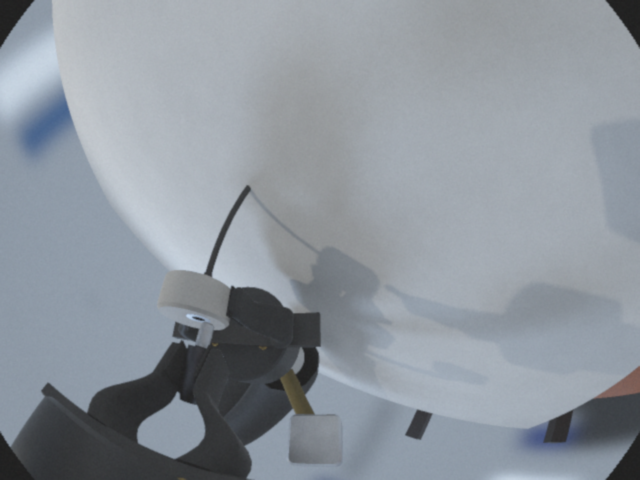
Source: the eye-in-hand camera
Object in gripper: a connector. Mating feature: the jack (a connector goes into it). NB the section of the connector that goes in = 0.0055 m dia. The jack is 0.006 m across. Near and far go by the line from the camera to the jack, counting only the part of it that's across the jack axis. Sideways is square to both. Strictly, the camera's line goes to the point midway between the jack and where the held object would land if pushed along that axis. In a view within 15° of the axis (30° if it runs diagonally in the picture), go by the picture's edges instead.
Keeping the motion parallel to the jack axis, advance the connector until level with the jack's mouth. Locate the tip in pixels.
(209, 316)

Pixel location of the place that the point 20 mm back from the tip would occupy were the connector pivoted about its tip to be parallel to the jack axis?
(201, 373)

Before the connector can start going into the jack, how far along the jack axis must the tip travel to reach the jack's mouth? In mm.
3 mm

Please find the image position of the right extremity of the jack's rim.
(205, 320)

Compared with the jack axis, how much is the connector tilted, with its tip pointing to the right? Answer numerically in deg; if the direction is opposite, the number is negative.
7

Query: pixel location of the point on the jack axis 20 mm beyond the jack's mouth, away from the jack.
(191, 364)

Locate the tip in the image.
(208, 323)

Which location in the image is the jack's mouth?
(198, 318)

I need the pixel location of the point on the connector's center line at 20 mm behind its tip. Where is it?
(195, 371)

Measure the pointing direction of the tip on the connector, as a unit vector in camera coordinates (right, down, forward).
[0.10, -0.77, 0.63]

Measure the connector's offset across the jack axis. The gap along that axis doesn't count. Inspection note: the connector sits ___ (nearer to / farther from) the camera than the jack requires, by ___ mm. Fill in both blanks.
Nearer to, 8 mm

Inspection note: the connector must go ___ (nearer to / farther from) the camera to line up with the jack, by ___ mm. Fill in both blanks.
Farther from, 8 mm
